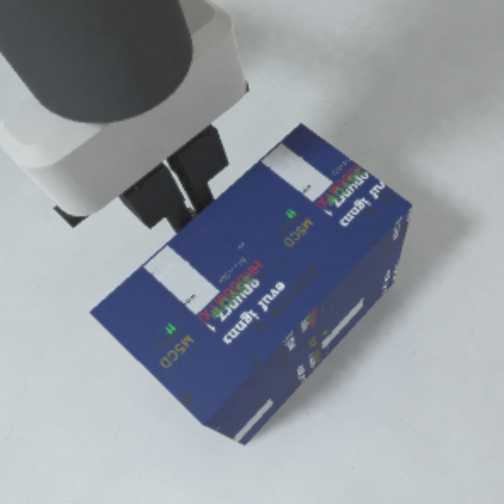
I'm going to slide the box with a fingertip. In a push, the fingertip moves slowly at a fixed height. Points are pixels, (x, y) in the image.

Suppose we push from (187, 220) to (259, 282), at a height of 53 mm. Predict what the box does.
It slides along with almost no turn.
